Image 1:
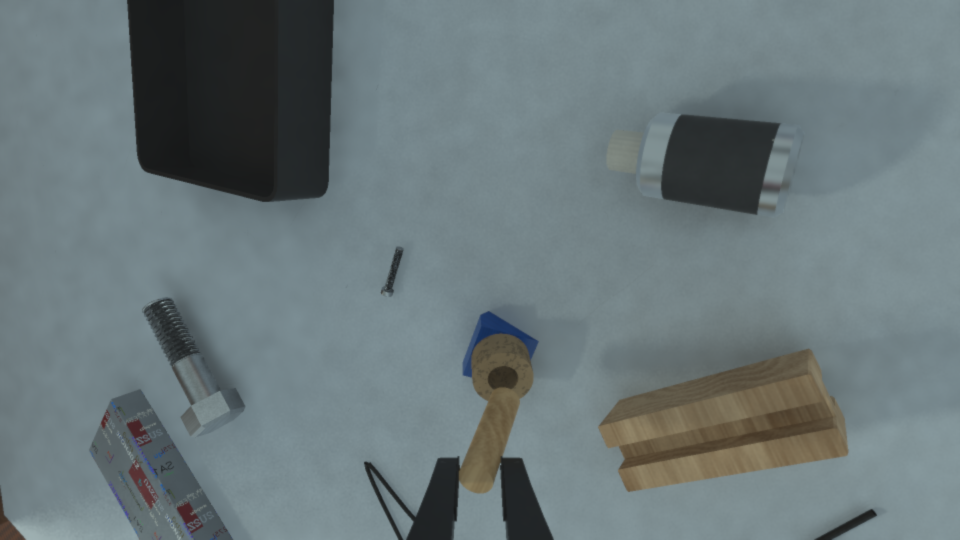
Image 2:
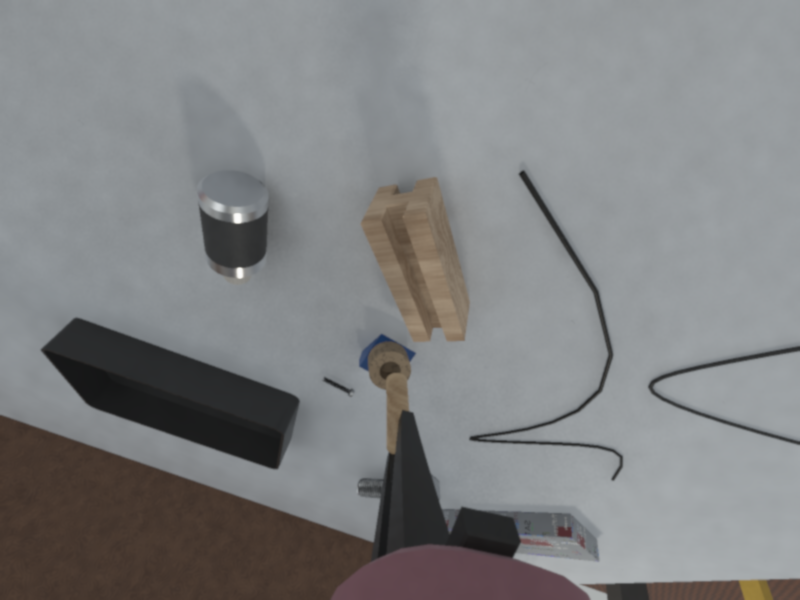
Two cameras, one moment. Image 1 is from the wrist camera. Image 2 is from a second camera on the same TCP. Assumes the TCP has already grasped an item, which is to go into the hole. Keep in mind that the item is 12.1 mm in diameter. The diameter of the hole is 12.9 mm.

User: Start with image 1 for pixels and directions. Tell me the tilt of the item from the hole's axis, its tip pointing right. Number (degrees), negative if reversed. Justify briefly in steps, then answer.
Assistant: Tip at (505, 399)
30 mm back along its center line: (485, 451)
If it were straight, that would be at (512, 453)
The difference has a component of 26.1 px left
At about 2.85 px/mm, that's 26.1 / 2.85 = 9.2 mm
Its back end leans asin(9.2 / 30) = 18° that way, so its tip points right
Final answer: 18
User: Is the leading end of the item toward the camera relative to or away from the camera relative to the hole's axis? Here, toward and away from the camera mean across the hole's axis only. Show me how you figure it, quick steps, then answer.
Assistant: Image 1: tip at (505, 399), hole at (503, 379)
Image 2: tip at (396, 380), hole at (390, 371)
Let g be the gap along the axis, d the offset away from image 1's camera, and s the offset to the right in image 1
s ≈ -0.3 mm
In image 1 it looks 8.3 mm out along the axis: 0.59 g + 0.81 d = 8.3
In image 2 it looks 2.7 mm across the axis (right is positive): 0.95 d + 0.3 s = 2.7
Solving: g = 10.0 mm, d = 2.9 mm
Final answer: Away
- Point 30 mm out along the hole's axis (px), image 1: (509, 427)
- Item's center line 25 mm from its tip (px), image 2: (398, 416)
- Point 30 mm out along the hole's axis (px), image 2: (395, 398)
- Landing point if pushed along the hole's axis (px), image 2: (394, 371)
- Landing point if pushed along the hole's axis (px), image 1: (503, 384)
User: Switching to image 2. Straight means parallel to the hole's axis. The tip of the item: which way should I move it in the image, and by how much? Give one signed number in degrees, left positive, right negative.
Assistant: 7°
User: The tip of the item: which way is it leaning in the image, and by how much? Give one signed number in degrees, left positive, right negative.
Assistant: -7°
